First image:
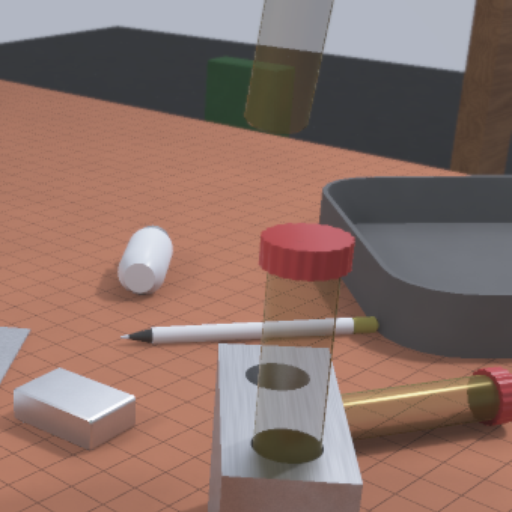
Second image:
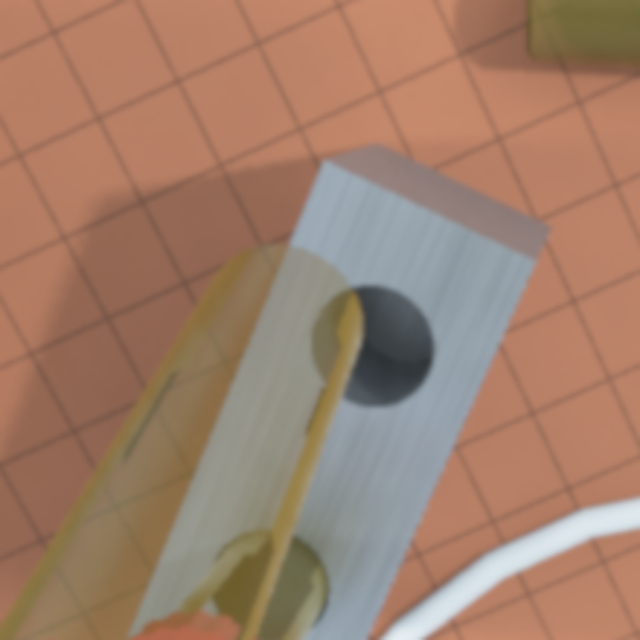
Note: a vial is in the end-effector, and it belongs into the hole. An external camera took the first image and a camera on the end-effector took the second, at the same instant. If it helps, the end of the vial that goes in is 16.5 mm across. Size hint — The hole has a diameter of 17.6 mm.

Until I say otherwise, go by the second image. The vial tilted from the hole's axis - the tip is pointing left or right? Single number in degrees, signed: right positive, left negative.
0
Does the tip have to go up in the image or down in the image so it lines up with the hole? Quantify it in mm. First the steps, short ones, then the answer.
Tip at [285, 317], hole at [372, 347]
Gap along the axis ≈ 67.8 mm
Pushed straight in, it lands at [372, 252]
Its miss has a component of 94.2 px up in the image
Scale that way ≈ 7.12 px/mm
Offset = 94.2 / 7.12 = 13.2 mm
Answer: down, 13.2 mm
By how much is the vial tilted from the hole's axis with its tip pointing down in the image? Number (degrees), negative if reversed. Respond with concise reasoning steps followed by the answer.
Tip at [285, 317]
50 mm back along its center line: [189, 517]
If it were straight, that would be at [173, 400]
The difference has a component of 120.4 px down in the image
At about 12.1 px/mm, that's 120.4 / 12.1 = 10.0 mm
Its tail end leans asin(10.0 / 50) = 12° that way, so its tip points up in the image
Answer: -12
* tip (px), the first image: [275, 122]
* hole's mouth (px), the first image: [277, 376]
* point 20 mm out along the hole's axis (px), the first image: [283, 309]
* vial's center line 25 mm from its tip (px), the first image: [293, 28]
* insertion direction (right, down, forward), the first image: [0.02, 0.91, 0.42]
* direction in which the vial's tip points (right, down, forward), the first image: [-0.05, 0.81, 0.58]
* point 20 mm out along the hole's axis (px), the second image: [352, 369]
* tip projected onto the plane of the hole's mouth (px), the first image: [256, 357]
